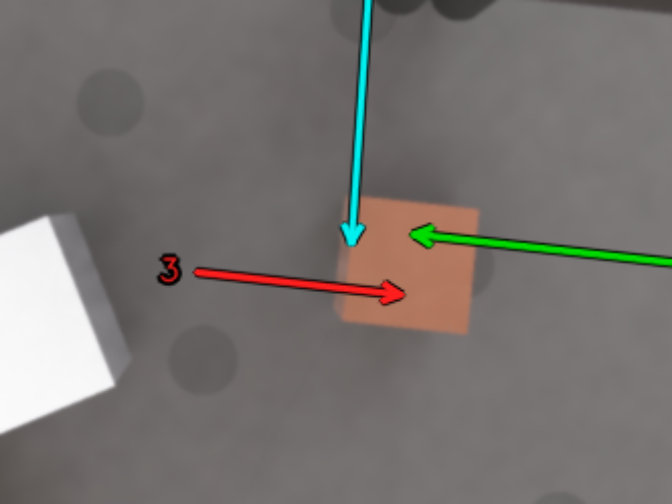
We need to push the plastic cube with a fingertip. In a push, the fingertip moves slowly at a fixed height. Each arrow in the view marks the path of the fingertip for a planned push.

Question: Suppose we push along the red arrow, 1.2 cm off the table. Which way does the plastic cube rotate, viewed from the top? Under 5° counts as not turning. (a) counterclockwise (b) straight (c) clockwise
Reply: a
